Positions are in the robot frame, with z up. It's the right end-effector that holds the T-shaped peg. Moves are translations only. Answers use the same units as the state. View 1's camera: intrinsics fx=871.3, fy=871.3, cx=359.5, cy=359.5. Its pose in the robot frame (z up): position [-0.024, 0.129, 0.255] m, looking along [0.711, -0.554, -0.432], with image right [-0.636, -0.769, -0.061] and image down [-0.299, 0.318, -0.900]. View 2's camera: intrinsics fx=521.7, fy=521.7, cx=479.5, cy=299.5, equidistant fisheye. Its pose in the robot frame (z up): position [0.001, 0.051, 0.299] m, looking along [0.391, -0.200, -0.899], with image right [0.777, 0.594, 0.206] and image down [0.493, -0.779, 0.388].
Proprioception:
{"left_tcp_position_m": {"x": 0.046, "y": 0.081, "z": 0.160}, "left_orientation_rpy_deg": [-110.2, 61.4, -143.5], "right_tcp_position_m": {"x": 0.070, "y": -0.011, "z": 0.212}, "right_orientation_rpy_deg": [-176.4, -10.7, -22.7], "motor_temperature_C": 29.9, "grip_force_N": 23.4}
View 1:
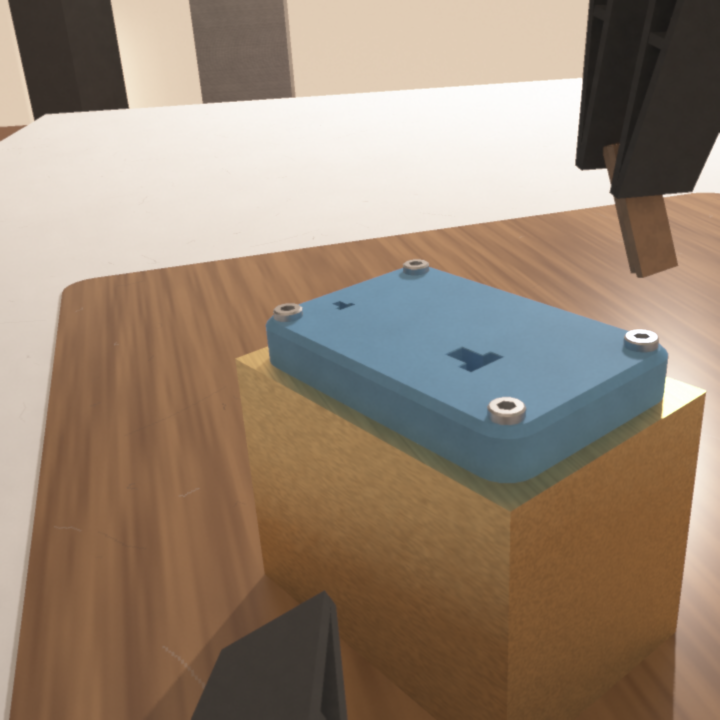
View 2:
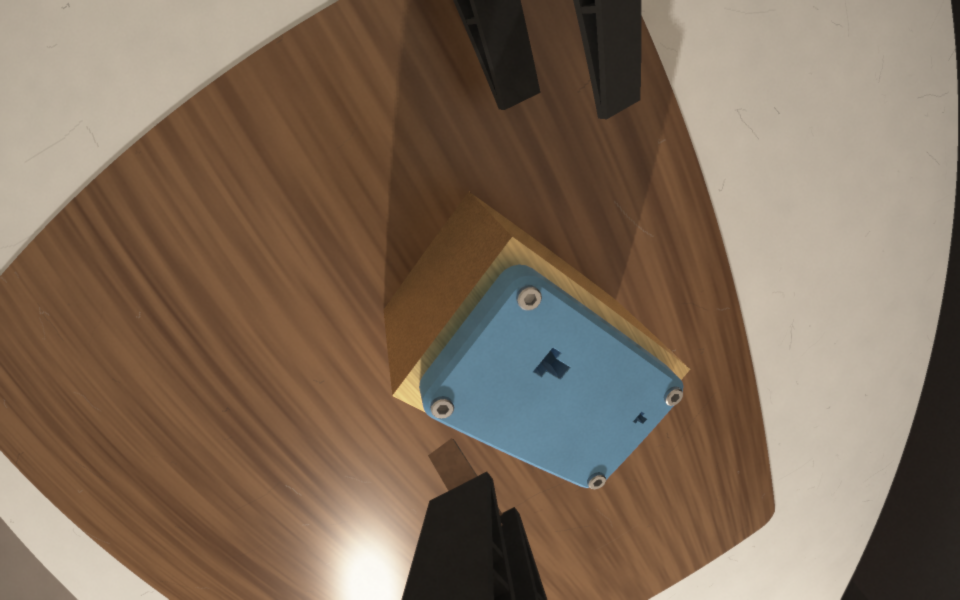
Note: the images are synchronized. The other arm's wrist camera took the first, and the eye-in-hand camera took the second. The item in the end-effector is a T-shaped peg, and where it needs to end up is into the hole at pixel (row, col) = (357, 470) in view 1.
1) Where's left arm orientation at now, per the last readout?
[-110.2, 61.4, -143.5]
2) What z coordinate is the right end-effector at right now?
0.212 m
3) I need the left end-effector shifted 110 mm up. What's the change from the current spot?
{"x": 0.000, "y": 0.000, "z": 0.110}
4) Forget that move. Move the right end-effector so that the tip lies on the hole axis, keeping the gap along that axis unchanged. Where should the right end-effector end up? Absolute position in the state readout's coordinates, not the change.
{"x": 0.087, "y": 0.020, "z": 0.212}
